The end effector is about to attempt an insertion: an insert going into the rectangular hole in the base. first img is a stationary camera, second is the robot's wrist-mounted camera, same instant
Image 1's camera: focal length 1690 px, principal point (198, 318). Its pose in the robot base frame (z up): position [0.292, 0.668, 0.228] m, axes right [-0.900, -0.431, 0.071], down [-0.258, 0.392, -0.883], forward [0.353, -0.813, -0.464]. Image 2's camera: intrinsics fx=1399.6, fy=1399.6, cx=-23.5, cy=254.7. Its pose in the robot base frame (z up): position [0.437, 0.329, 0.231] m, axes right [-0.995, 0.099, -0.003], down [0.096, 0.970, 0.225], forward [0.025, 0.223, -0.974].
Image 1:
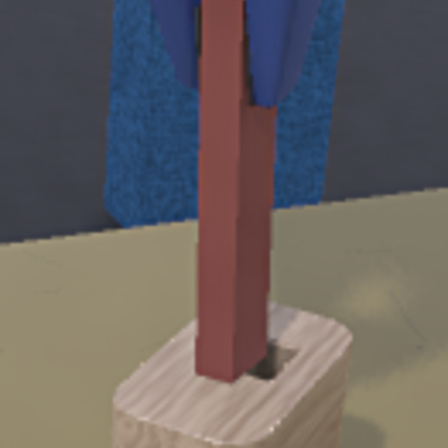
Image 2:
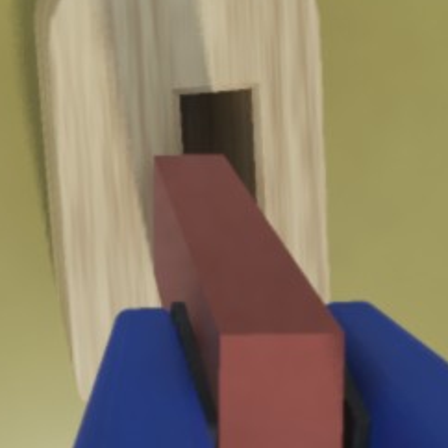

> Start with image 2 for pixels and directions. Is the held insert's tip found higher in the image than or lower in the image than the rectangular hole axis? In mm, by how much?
8.0 mm lower

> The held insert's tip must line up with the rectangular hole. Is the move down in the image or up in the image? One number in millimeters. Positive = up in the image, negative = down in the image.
8.0

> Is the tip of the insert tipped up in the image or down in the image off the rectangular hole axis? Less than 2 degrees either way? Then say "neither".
neither

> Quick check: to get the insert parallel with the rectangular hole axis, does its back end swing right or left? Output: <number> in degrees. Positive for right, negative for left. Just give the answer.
3.5

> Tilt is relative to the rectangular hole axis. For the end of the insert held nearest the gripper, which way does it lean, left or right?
left

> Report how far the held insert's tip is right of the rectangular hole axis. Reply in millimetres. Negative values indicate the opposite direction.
-4.0

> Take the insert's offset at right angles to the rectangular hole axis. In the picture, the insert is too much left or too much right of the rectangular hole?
Too much left

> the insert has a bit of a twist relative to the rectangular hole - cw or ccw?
cw

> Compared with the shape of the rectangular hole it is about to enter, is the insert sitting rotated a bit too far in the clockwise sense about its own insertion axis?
Yes
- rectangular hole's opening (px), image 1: (264, 357)
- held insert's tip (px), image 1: (231, 364)
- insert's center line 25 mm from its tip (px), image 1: (234, 259)
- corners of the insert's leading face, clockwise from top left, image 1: (195, 374), (230, 345), (266, 354), (231, 384)
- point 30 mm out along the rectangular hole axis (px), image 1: (277, 235)
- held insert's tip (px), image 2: (188, 215)
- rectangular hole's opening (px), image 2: (219, 155)
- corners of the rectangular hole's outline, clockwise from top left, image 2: (180, 95), (252, 88), (258, 214), (187, 221)
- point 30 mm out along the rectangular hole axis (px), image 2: (264, 197)
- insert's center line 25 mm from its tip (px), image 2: (205, 258)
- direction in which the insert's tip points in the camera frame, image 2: [0.06, -0.23, 0.97]
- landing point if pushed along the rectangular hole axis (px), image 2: (187, 215)
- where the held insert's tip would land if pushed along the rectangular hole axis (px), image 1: (231, 366)

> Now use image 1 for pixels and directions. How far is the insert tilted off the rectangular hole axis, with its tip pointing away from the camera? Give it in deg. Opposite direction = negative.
-1.5

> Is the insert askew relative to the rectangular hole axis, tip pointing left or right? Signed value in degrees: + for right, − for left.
3.2
